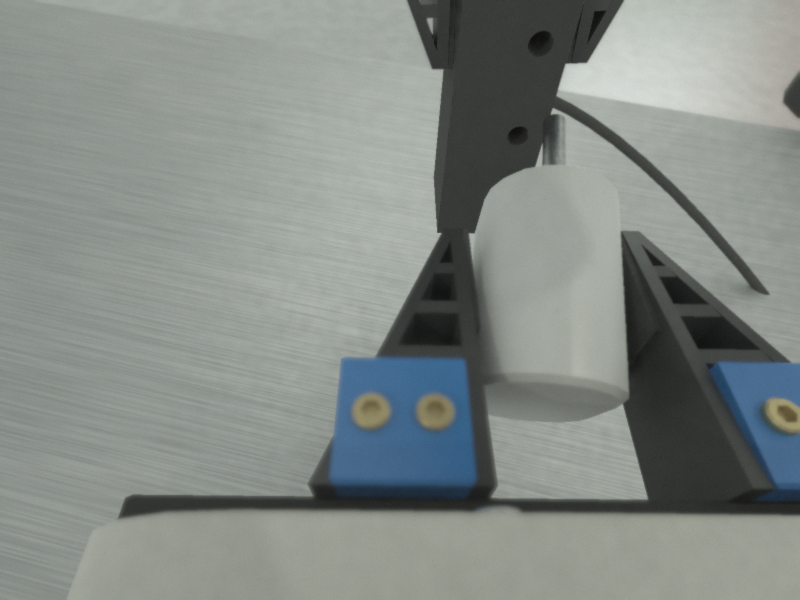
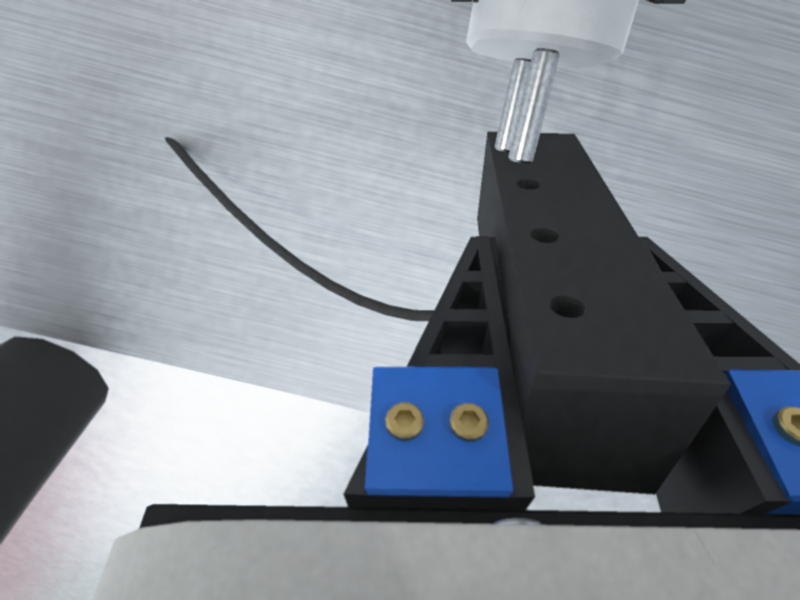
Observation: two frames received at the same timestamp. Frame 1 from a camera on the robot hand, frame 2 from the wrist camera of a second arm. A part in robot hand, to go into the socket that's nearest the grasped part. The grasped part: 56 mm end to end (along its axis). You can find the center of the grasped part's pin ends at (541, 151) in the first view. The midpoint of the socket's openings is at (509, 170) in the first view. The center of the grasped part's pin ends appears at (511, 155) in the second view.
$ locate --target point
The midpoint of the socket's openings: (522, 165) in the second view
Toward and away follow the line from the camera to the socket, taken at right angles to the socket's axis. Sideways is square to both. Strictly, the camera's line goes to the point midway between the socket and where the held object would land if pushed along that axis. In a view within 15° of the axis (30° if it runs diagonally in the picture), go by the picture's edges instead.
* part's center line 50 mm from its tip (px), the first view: (535, 370)
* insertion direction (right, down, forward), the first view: [0.01, -0.79, 0.61]
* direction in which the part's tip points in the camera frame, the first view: [0.13, -0.92, 0.38]
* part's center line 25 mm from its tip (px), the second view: (546, 8)
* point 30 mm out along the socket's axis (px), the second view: (550, 4)
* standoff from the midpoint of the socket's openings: 5.8 mm
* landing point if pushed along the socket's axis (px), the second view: (506, 183)
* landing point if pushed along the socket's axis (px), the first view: (536, 136)
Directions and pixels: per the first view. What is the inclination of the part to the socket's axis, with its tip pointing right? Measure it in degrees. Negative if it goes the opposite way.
13
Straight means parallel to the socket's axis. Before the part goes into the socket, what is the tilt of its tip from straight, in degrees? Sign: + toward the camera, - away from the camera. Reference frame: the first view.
+11°
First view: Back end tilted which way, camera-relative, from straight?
Away from the camera.
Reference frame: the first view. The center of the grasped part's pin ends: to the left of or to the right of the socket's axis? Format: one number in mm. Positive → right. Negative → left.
7.8
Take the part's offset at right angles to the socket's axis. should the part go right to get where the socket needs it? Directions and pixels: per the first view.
no
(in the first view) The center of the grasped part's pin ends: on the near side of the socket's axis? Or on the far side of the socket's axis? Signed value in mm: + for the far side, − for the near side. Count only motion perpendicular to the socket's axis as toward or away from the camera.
-6.7
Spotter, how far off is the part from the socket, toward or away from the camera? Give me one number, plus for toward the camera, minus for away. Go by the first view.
+6.7 mm
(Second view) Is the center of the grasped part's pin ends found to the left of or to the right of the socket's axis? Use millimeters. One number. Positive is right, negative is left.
-2.5
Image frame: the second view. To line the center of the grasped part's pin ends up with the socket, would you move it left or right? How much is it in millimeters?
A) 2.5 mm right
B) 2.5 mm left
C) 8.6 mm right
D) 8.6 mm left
A
